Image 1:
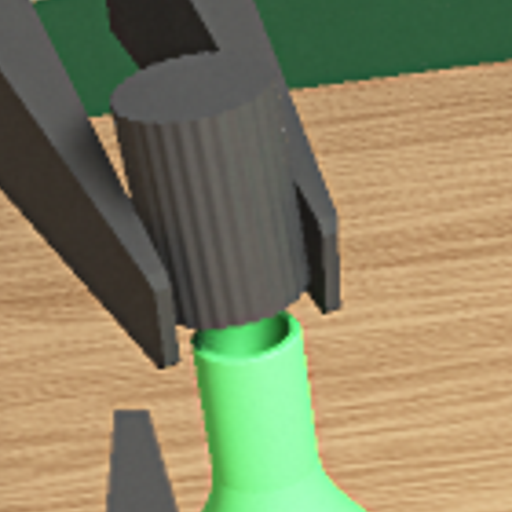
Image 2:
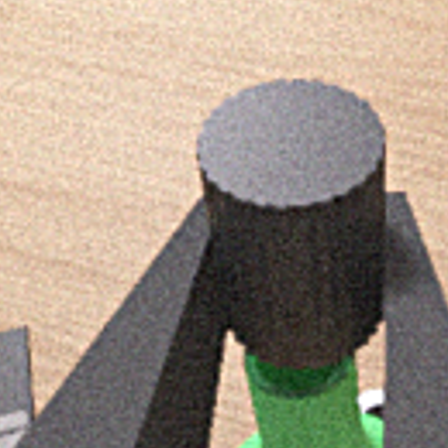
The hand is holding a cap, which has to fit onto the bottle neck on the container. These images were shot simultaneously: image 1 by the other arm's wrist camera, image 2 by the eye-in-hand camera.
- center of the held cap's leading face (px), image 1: (231, 288)
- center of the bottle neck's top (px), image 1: (245, 332)
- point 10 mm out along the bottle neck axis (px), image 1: (234, 262)
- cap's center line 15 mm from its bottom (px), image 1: (210, 178)
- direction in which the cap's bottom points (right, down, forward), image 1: [0.18, 0.83, 0.53]
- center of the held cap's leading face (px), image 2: (305, 303)
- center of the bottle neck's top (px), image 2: (298, 351)
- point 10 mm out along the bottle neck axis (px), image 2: (290, 300)
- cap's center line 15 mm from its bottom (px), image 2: (297, 217)
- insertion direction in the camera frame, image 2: [0.04, 0.70, 0.71]
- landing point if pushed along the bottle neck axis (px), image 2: (310, 341)
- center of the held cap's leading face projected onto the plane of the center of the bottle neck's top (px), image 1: (239, 340)

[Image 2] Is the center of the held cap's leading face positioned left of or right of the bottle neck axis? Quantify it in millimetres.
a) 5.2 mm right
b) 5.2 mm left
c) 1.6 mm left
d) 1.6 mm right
d

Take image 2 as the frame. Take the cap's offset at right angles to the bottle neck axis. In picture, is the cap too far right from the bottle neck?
Yes

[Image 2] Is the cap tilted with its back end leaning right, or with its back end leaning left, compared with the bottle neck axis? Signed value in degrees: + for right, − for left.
2

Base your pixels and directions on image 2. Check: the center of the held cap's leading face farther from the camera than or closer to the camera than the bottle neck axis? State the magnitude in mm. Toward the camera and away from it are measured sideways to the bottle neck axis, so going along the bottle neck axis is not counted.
1.2 mm farther

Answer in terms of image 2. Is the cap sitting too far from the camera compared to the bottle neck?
Yes

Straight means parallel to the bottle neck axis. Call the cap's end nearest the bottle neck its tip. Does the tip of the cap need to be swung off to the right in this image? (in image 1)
No.

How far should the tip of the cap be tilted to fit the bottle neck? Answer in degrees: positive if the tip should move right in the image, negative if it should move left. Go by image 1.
-2°
